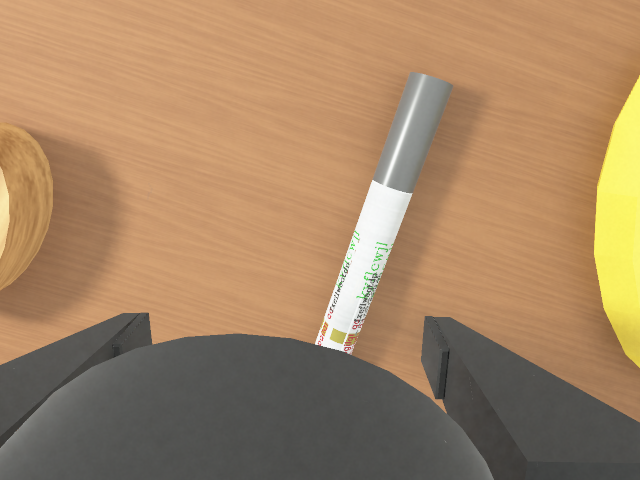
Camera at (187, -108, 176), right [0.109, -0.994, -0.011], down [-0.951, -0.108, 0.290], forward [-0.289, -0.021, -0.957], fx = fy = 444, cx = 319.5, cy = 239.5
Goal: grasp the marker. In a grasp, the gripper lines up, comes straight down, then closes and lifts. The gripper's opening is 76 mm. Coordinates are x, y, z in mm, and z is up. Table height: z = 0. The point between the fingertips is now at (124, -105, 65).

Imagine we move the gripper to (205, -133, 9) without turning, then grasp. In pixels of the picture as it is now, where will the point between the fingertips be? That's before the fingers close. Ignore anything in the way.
(401, 59)

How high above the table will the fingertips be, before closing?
9 mm

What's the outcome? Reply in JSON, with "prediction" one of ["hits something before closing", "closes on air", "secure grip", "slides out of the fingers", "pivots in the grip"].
{"prediction": "slides out of the fingers"}

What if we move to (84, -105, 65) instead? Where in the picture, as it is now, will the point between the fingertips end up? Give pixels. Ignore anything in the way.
(275, 452)

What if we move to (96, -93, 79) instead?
(232, 451)

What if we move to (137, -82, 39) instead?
(229, 254)

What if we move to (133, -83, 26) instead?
(238, 253)

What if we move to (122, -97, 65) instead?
(259, 341)

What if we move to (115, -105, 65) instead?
(285, 364)

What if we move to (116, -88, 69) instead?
(223, 365)
